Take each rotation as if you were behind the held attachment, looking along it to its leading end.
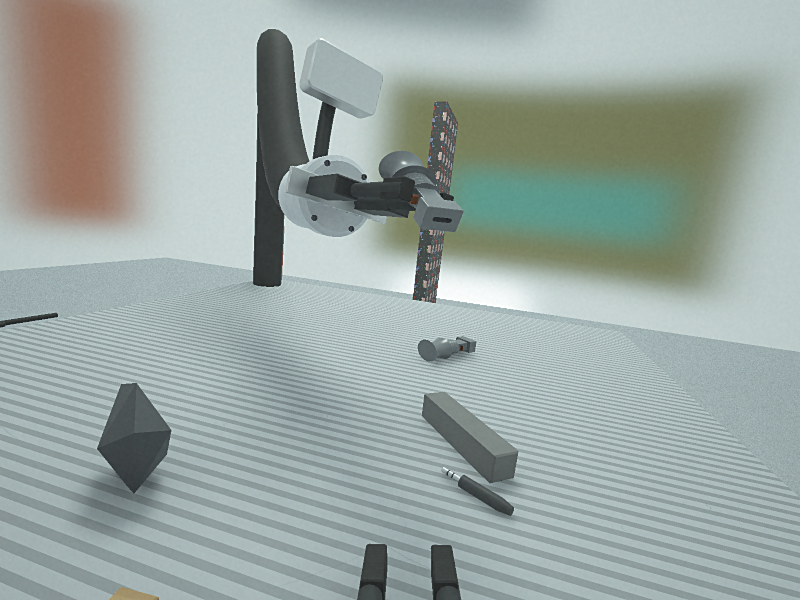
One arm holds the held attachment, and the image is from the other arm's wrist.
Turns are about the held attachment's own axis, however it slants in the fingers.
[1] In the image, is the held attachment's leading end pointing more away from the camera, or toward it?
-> Toward

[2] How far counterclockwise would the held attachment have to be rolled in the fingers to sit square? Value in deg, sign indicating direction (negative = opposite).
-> +13

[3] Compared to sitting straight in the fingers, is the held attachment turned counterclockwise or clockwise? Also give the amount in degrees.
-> 13° clockwise
